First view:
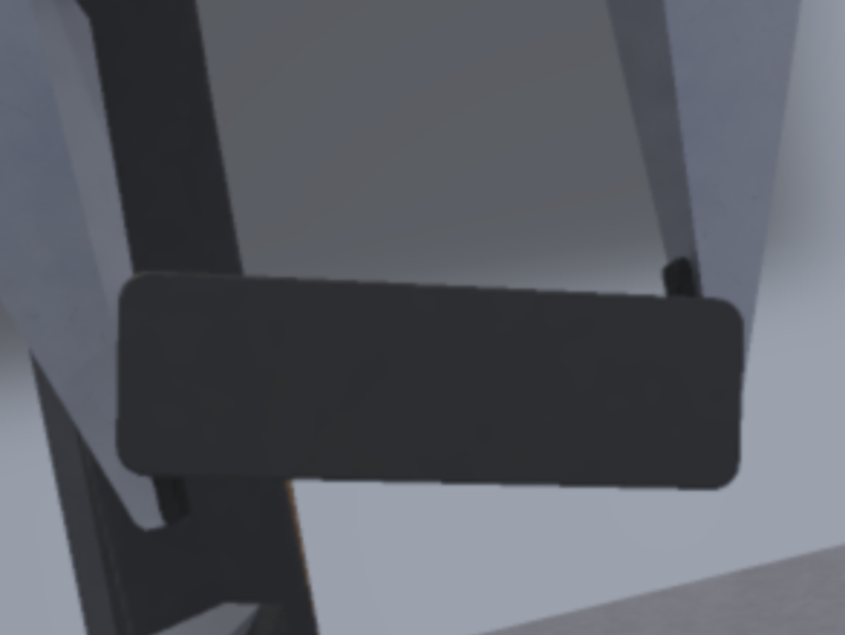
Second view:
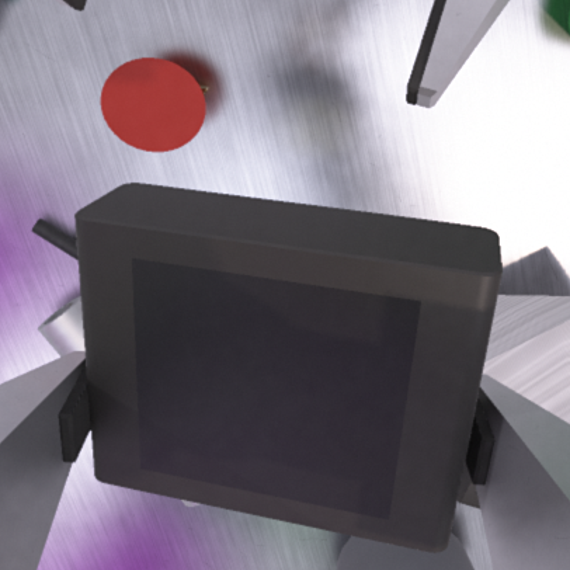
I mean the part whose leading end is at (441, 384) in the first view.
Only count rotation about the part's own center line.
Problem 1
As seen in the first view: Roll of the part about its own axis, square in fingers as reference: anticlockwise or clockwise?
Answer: Clockwise
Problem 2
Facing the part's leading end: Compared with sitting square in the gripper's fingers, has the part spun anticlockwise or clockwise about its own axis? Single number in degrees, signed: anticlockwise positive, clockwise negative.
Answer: -12
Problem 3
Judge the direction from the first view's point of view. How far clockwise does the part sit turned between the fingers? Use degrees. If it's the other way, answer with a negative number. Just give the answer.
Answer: 12
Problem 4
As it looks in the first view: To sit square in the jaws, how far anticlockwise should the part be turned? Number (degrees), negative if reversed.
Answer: 12
